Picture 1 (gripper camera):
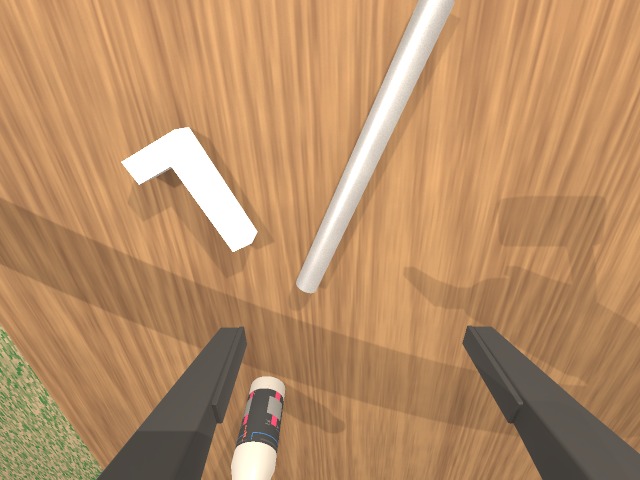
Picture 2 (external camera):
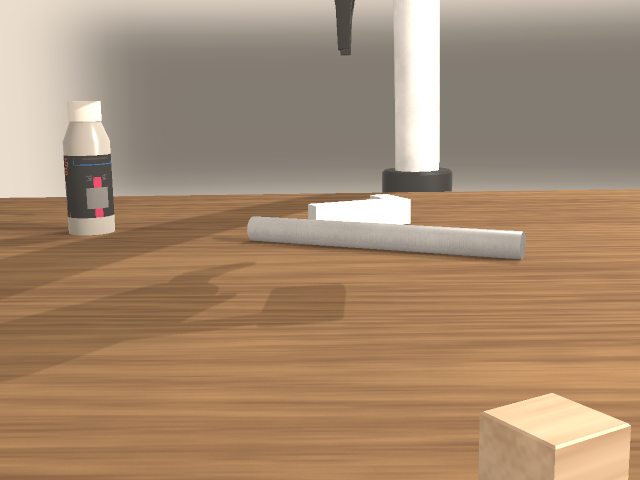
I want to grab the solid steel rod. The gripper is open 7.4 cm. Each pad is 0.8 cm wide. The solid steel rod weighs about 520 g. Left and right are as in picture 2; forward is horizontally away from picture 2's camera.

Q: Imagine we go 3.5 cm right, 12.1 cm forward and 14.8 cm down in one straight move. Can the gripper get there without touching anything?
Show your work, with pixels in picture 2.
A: Path of the gripper's tip: (344, 52) to (380, 222)
Height above the table: 14.7 cm to -0.1 cm
After 16.5 cm, a finger hits the L-shaped plastic part at (370, 195).
Answer: No.
